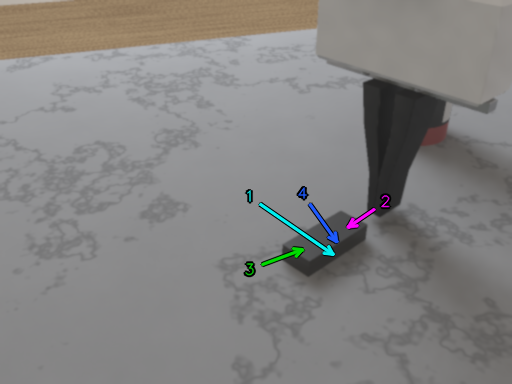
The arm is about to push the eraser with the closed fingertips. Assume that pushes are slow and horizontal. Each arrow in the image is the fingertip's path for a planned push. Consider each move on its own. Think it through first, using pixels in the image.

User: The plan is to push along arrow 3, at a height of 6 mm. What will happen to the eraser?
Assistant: Center of mass: (325, 241)
Path: (262, 264) to (302, 249)
The line of the push goes through the center of mass.
That leaves almost no lever to turn it.
Answer: It slides along with almost no turn.

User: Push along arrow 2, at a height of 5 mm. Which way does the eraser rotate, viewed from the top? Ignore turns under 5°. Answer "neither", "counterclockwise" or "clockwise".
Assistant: Center of mass: (325, 241)
Path: (374, 209) to (348, 226)
The line of the push goes through the center of mass.
That leaves almost no lever to turn it.
Answer: neither
